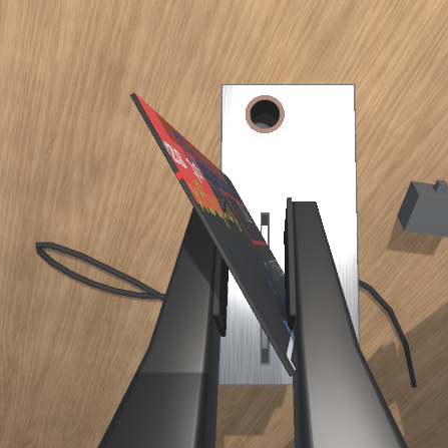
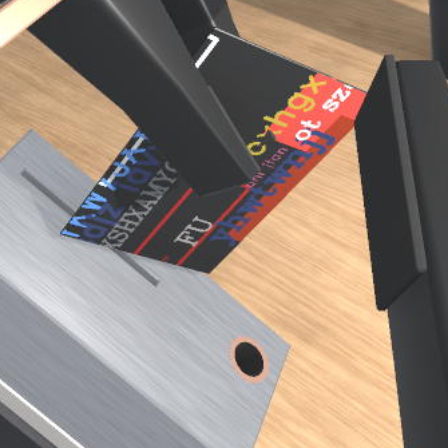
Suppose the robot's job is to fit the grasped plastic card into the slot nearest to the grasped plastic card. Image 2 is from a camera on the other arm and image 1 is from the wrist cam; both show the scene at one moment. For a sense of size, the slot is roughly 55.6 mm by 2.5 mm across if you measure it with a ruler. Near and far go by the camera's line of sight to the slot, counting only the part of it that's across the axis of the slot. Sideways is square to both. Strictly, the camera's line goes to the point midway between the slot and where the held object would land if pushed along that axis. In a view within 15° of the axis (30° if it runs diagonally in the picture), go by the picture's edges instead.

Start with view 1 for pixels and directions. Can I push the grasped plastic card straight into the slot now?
Not yet. Tilt the grasped plastic card's tail end 6.1° to the right and 3.7° toward the top of the picture, pivoting on its tip. Roll it 29.9° clockwise, as seen from its tail end. Shift the grasped plastic card 17 mm toward the bottom of the picture. Then push it straight in.
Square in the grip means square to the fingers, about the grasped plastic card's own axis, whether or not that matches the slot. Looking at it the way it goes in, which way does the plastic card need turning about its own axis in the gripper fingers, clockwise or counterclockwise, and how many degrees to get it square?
30.1° clockwise
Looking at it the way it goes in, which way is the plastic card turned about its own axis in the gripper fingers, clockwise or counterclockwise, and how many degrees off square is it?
30.1° counterclockwise
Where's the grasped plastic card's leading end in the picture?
[264, 241]
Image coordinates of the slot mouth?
[264, 287]
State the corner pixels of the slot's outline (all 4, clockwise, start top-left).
[261, 214], [268, 214], [268, 363], [261, 363]
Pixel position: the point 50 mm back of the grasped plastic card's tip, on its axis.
[243, 237]
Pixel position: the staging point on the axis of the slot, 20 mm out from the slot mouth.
[264, 288]
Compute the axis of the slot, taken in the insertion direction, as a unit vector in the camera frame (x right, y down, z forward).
[0.00, 0.09, 1.00]
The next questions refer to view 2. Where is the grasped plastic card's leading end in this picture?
[137, 254]
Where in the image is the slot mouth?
[90, 227]
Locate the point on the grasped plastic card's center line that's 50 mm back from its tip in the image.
[224, 154]
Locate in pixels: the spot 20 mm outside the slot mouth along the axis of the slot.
[121, 195]
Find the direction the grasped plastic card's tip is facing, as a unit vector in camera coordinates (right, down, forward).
[-0.51, 0.65, 0.57]
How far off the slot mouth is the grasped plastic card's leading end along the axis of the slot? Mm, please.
4 mm
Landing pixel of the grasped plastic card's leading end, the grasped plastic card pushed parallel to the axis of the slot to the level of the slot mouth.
[131, 260]
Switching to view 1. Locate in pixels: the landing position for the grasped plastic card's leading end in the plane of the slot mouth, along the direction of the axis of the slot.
[264, 242]
